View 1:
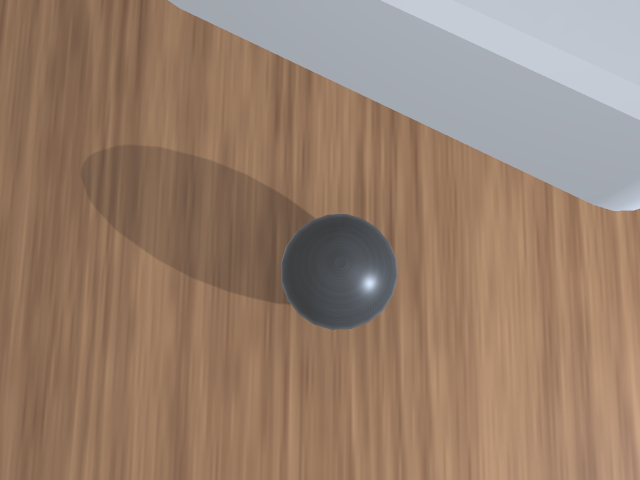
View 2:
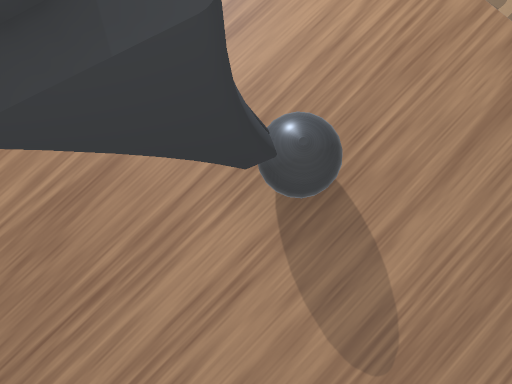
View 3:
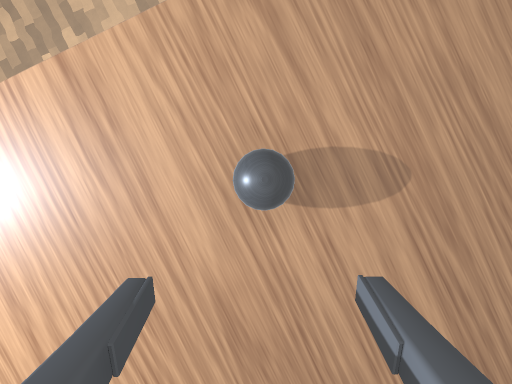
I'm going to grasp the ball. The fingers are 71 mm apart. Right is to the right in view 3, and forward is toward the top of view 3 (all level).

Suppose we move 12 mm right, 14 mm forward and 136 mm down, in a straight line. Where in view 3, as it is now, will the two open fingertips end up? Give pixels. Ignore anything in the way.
(226, 210) and (314, 210)

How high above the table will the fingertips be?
35 mm

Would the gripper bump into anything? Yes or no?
No

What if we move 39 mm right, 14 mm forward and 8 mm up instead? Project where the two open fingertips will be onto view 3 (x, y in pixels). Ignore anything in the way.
(265, 253) and (483, 252)

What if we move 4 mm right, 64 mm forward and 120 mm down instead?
(213, 145) and (308, 145)

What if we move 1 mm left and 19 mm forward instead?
(152, 234) and (355, 233)
